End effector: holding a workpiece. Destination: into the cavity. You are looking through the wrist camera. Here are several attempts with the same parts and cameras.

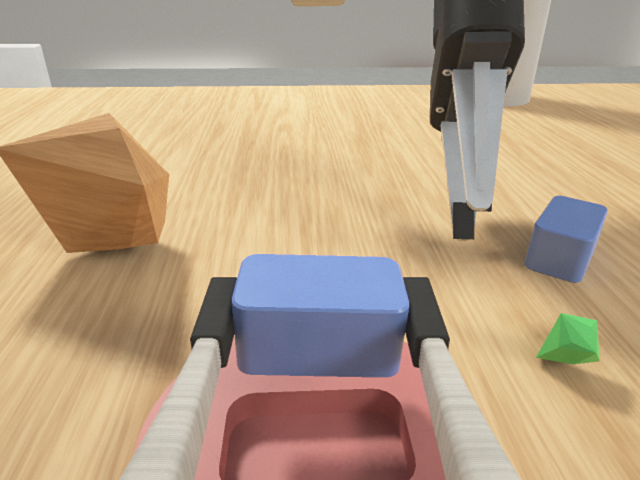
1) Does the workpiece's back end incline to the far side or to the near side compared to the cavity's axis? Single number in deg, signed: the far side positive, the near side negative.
0
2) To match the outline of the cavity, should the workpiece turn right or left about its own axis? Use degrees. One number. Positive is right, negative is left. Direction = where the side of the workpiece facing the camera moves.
3
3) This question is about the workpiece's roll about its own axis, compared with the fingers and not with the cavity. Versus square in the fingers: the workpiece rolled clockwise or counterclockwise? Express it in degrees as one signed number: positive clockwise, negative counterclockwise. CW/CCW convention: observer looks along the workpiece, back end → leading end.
0
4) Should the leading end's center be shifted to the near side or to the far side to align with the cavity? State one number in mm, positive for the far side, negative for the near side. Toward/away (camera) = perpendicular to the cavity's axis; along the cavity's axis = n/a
-18
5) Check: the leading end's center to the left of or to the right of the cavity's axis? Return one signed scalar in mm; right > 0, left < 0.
0
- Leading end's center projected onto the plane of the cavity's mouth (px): [318, 390]
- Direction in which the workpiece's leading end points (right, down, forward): [-0.03, 0.87, 0.50]
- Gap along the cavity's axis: 20 mm

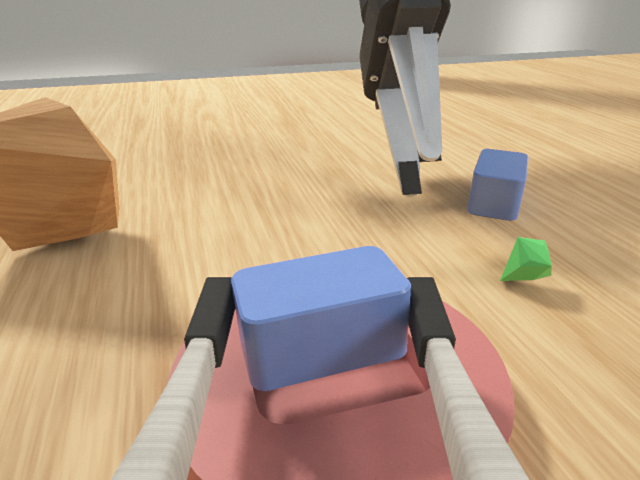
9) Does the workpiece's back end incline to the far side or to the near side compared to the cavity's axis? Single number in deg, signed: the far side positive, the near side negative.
1
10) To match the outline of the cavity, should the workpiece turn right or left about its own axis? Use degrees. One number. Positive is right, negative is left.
-1
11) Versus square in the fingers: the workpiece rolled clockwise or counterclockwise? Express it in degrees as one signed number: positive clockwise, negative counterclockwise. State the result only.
-17
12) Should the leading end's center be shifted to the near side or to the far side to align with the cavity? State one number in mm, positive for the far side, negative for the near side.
0
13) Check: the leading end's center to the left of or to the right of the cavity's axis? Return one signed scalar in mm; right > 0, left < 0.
-5
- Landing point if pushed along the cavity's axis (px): [321, 365]
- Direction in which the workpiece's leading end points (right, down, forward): [0.04, 0.88, 0.48]
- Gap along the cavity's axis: 8 mm

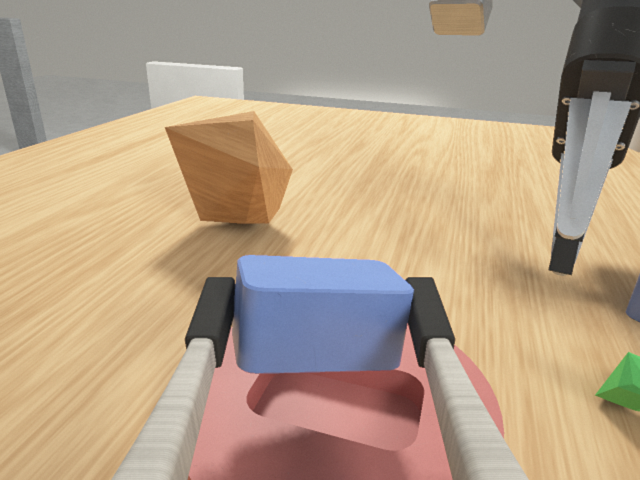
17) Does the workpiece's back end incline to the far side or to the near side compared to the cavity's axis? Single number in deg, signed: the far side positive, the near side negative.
11
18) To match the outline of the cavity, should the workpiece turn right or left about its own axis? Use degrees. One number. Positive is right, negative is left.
-30
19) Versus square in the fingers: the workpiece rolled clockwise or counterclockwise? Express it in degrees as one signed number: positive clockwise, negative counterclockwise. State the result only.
-14
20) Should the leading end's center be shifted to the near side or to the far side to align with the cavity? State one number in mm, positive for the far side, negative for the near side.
6
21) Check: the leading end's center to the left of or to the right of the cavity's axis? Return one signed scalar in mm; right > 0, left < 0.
-8
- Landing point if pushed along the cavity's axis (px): [312, 404]
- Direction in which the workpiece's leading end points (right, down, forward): [-0.12, 0.96, 0.26]
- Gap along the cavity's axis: 22 mm

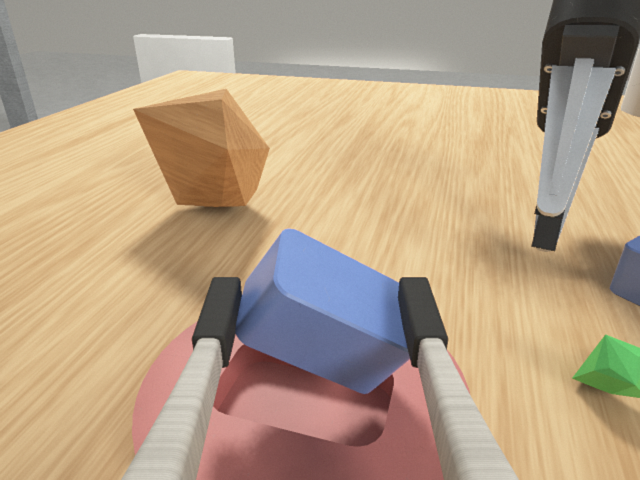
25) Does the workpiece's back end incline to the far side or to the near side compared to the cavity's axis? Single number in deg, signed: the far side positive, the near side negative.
-12
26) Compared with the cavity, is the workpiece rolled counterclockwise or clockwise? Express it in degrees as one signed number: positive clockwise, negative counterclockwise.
-17
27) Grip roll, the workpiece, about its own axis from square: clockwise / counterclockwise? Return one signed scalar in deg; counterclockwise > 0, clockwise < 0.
-3
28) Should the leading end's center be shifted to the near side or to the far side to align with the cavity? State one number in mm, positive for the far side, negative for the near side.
-4
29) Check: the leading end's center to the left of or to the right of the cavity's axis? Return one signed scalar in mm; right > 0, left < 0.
2
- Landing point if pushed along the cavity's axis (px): [308, 375]
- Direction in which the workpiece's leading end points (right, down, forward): [-0.53, 0.65, 0.55]
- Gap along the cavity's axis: 17 mm

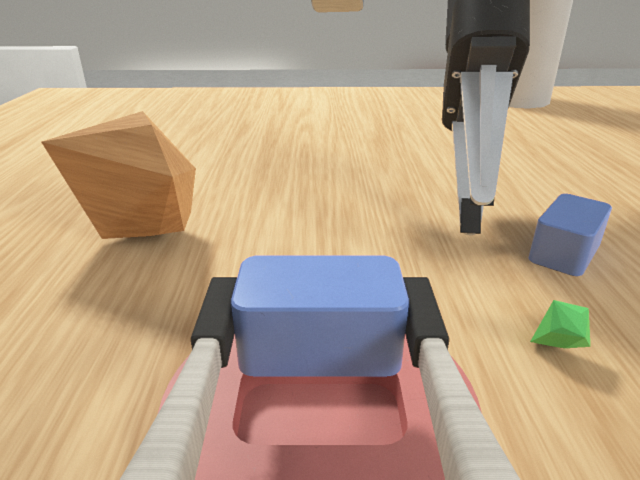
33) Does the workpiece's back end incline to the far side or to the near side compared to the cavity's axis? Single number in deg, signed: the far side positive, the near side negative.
0
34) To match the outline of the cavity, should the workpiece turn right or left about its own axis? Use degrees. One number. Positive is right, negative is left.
0
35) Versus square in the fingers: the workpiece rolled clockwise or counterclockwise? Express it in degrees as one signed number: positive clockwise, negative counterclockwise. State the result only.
0
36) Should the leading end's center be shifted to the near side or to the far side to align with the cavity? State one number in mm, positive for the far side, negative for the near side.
0
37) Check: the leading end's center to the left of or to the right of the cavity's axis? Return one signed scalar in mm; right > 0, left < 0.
0
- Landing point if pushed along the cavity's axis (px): [320, 399]
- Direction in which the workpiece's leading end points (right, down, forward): [0.00, 0.87, 0.49]
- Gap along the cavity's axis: 24 mm
